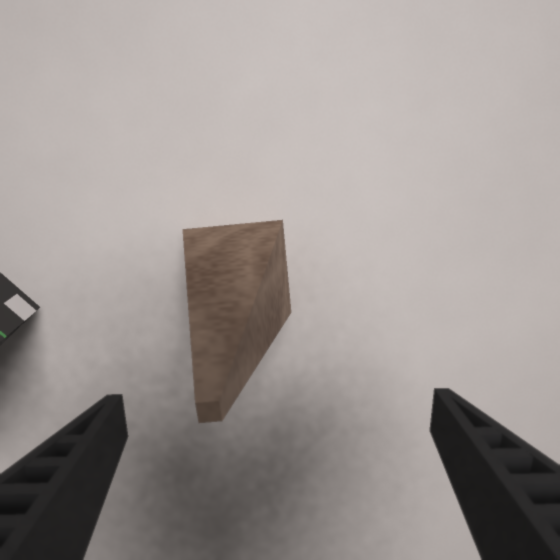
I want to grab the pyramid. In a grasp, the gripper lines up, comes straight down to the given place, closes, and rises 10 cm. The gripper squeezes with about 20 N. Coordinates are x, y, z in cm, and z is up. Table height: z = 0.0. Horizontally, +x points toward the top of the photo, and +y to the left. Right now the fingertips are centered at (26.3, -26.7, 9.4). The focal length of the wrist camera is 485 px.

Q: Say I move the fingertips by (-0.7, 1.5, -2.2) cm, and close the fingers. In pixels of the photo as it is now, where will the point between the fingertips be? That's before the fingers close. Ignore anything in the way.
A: (221, 387)

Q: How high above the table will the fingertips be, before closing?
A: 7.3 cm

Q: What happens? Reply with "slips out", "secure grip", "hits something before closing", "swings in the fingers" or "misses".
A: secure grip
